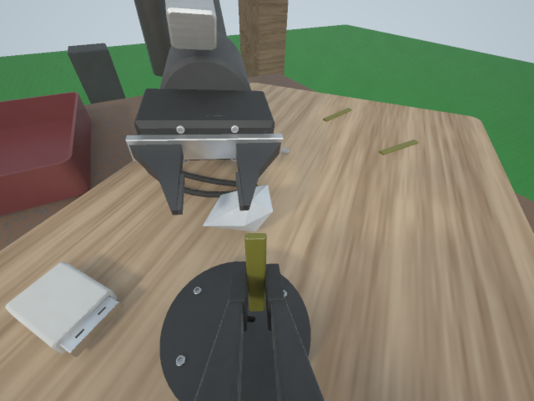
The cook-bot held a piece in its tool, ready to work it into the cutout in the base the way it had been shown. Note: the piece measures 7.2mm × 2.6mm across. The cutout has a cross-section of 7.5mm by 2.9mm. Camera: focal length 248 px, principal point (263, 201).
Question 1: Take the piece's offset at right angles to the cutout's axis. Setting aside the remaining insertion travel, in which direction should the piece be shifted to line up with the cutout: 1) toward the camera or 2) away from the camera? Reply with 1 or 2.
1
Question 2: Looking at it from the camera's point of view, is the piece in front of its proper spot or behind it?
behind
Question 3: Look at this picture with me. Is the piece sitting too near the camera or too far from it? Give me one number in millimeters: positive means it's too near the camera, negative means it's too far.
-1.2 mm
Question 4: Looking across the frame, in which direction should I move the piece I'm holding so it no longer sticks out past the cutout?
To the left.
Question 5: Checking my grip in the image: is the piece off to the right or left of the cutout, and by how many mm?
Right, 4.6 mm
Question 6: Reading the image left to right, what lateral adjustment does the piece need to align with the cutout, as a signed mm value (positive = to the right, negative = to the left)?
-4.6 mm
